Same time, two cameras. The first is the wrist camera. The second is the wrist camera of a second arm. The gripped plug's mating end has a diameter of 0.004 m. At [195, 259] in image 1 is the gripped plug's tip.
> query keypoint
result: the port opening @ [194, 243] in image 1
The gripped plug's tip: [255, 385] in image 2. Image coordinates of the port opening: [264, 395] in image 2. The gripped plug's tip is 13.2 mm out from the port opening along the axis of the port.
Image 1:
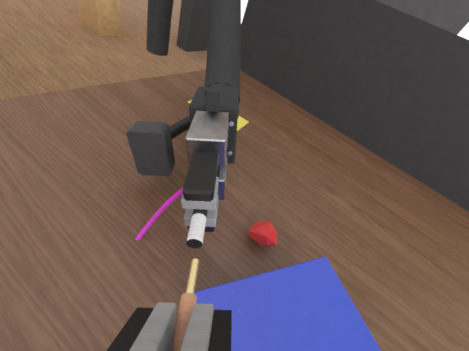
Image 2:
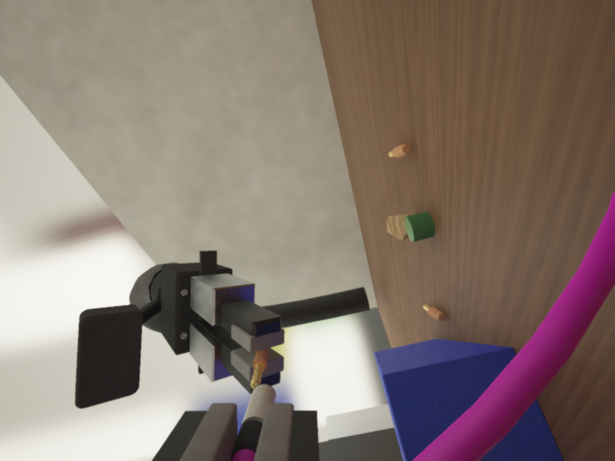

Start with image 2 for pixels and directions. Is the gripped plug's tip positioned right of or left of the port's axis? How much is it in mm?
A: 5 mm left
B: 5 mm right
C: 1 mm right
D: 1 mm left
A

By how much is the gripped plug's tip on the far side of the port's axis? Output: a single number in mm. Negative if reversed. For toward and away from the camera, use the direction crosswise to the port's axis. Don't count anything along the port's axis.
5

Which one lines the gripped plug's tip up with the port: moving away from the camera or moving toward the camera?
Toward

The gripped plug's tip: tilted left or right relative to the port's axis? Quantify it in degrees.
Right, 3°

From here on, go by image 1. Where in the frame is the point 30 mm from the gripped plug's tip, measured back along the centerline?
[183, 327]

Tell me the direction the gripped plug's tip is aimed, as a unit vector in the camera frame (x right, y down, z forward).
[0.02, -0.59, 0.81]

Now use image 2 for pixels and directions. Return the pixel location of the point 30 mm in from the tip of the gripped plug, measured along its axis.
[262, 354]

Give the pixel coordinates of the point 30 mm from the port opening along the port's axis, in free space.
[273, 359]

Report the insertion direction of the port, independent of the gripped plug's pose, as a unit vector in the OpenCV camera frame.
[-0.01, 0.01, -1.00]

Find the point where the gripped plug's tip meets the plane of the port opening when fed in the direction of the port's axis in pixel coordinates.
[248, 404]

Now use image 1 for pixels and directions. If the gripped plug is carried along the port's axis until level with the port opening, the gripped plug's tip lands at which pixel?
[199, 237]
